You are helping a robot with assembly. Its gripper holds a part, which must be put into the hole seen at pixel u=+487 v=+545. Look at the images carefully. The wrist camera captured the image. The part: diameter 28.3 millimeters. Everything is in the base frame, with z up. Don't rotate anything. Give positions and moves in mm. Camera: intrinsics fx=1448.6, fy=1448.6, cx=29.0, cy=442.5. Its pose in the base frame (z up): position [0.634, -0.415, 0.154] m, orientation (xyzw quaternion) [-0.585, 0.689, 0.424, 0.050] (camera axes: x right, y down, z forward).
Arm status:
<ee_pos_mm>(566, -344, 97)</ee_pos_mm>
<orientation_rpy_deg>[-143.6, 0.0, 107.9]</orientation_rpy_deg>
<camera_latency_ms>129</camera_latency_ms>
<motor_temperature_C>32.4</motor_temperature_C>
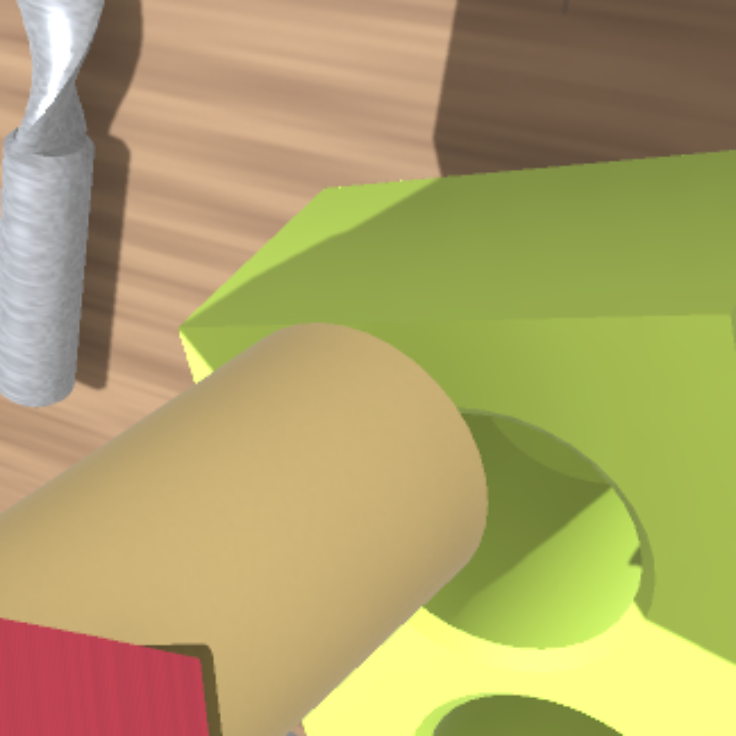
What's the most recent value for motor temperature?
32.4 C
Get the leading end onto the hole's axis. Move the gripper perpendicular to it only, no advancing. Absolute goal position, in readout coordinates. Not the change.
(547, -348, 97)
